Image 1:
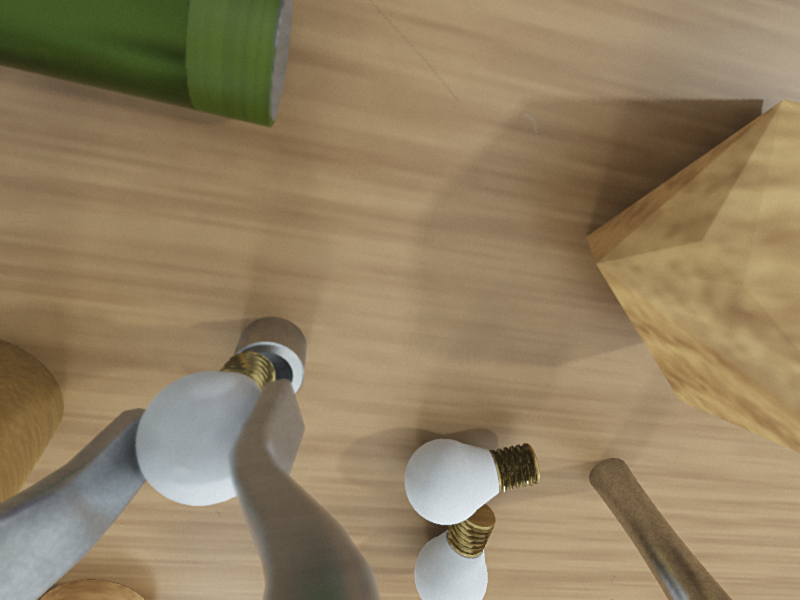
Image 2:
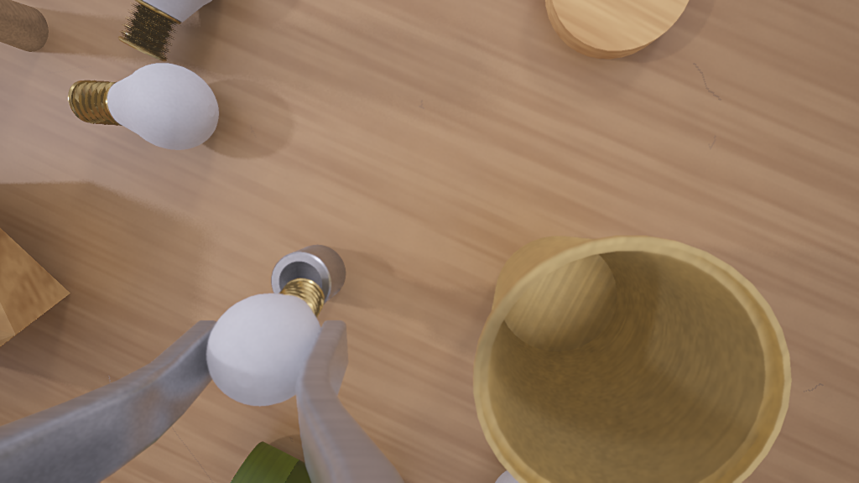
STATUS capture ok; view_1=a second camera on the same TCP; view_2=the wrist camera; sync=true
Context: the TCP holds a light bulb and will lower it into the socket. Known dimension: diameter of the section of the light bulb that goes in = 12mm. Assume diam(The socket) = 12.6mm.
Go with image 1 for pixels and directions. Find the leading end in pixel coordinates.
(250, 374)

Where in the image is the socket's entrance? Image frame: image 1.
(266, 375)

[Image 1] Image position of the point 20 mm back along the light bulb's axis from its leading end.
(220, 418)

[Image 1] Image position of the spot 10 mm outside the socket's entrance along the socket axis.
(260, 399)

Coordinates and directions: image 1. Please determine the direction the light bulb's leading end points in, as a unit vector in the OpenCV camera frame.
[0.00, -0.28, 0.96]

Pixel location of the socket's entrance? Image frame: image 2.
(300, 283)

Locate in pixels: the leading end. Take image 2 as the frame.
(303, 297)

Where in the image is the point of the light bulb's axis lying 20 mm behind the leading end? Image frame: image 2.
(277, 333)

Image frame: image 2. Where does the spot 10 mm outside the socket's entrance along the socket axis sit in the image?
(284, 292)

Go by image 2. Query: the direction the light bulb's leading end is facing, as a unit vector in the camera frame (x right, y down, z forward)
[0.00, -0.28, 0.96]

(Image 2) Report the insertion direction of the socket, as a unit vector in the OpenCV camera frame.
[0.10, -0.14, 0.99]

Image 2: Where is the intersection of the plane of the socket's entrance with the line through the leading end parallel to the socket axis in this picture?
(308, 294)

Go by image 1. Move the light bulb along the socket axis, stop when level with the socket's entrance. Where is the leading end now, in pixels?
(252, 366)

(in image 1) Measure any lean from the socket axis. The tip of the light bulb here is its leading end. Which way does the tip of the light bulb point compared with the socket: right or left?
Right

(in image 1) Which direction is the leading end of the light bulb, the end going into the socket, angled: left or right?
right

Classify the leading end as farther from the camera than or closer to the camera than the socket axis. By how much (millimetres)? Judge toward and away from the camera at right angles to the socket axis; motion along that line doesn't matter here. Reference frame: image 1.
2 mm closer

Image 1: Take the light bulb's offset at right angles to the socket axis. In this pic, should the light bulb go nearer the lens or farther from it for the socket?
Farther

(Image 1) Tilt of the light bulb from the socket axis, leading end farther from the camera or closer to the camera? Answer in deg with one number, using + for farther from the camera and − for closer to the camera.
4

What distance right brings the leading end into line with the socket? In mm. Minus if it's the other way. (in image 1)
4

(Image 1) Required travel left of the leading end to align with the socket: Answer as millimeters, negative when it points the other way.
-4
